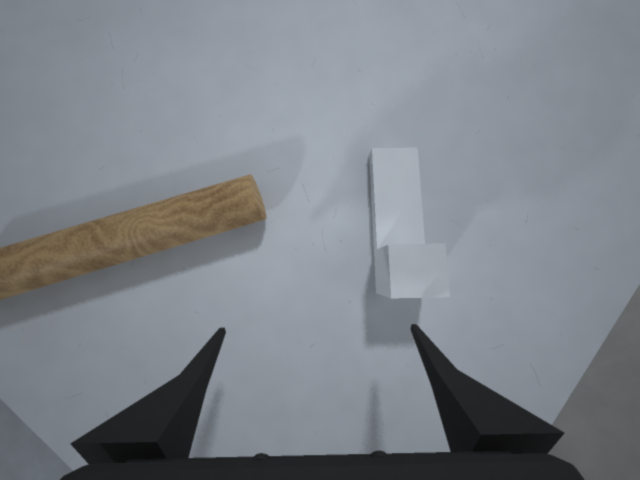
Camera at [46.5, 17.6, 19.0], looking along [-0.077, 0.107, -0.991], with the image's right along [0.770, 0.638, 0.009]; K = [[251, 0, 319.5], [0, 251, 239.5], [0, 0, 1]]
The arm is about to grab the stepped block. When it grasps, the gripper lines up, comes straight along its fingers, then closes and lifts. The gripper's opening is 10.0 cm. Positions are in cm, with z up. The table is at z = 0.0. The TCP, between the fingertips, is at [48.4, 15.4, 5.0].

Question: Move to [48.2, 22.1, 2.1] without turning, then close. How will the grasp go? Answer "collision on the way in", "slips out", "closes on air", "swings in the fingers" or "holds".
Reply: holds

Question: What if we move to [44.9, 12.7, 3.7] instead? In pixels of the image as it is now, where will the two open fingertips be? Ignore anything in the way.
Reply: [158, 323] and [329, 320]

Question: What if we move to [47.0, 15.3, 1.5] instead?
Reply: [228, 305] and [375, 302]
